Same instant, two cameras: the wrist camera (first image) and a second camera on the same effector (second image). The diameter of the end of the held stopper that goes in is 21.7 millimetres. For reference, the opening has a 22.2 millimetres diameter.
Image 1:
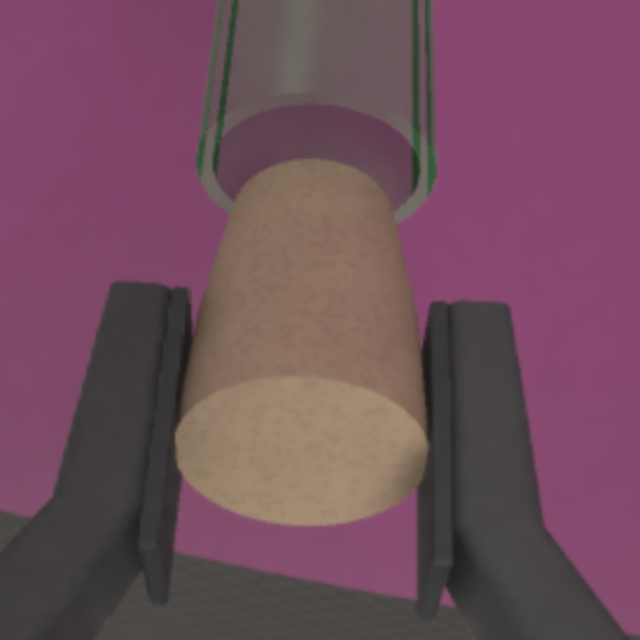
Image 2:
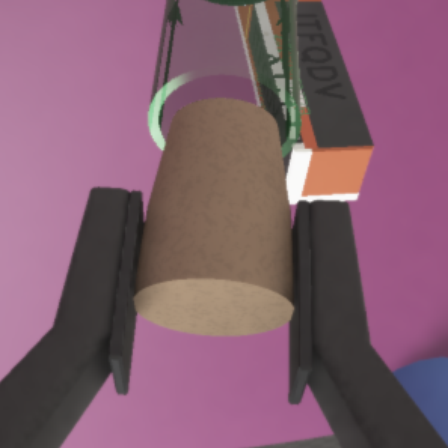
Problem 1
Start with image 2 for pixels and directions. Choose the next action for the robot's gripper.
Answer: Tilt the held stopper's back end 11° toward the camera, pivoting on its leading end. Move the held stopper 3.1 mm away from the camera. Then slide it straight in.
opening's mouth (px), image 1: (316, 171)
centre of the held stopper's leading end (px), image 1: (313, 220)
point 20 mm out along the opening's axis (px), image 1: (306, 334)
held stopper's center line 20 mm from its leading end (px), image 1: (305, 364)
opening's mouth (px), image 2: (224, 124)
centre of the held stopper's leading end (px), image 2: (224, 129)
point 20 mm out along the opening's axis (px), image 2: (219, 217)
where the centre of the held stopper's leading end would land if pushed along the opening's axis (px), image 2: (225, 111)
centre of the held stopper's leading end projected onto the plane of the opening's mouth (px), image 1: (314, 188)
